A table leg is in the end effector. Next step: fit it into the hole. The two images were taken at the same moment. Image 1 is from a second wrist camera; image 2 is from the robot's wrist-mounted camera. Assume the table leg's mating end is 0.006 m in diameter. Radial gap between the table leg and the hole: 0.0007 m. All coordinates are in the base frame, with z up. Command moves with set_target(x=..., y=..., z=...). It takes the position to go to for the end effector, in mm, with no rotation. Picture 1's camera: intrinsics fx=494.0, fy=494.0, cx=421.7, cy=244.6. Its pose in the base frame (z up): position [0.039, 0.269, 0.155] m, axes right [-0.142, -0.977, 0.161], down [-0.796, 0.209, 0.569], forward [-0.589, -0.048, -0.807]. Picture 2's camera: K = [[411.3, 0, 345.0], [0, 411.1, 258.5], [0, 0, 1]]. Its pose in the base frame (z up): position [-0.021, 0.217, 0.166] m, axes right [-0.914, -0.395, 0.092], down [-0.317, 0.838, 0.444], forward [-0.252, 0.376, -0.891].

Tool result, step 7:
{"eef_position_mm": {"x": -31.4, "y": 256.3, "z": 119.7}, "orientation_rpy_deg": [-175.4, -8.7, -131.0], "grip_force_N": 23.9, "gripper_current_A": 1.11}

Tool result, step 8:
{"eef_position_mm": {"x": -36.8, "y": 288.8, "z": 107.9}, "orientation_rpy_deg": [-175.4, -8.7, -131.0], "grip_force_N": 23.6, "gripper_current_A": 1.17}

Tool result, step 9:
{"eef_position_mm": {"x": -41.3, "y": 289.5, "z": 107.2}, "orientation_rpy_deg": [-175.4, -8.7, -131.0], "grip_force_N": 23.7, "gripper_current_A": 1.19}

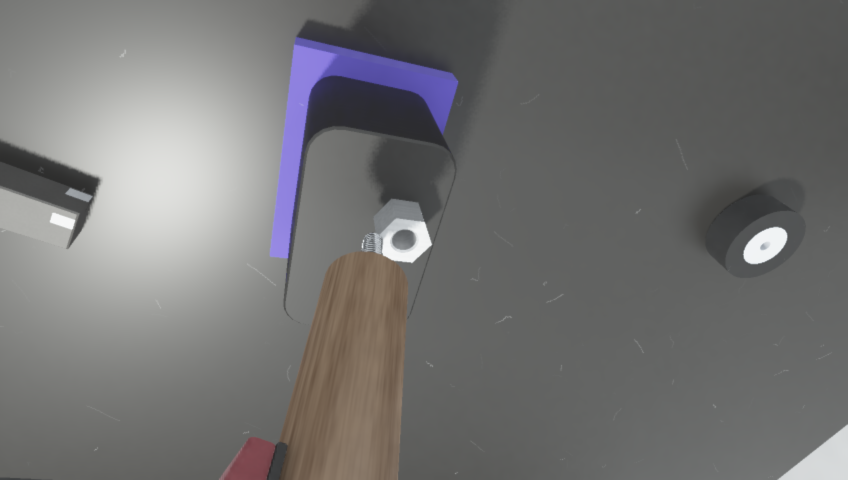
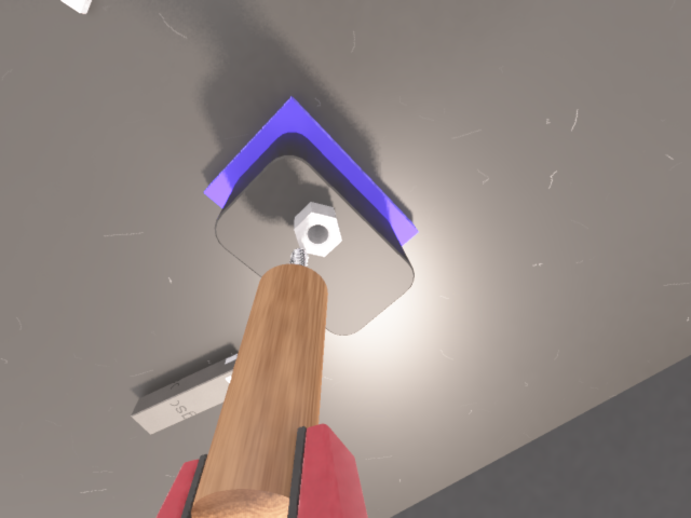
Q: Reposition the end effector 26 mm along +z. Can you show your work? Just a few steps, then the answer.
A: Now at {"x": -41.3, "y": 289.5, "z": 107.2}
Move by {"x": 0.0, "y": 0.0, "z": 26.0}
x: -41.3 + 0.0 = -41.3
y: 289.5 + 0.0 = 289.5
z: 107.2 + 26.0 = 133.2
Answer: set_target(x=-41.3, y=289.5, z=133.2)
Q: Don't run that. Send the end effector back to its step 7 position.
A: set_target(x=-31.4, y=256.3, z=119.7)
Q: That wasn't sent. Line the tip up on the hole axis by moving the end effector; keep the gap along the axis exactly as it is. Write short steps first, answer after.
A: Now at {"x": -41.3, "y": 289.5, "z": 107.2}
Move by {"x": -3.4, "y": -8.8, "z": 0.0}
x: -41.3 - 3.4 = -44.7
y: 289.5 - 8.8 = 280.7
z: 107.2 + 0.0 = 107.2
Answer: set_target(x=-44.7, y=280.7, z=107.2)
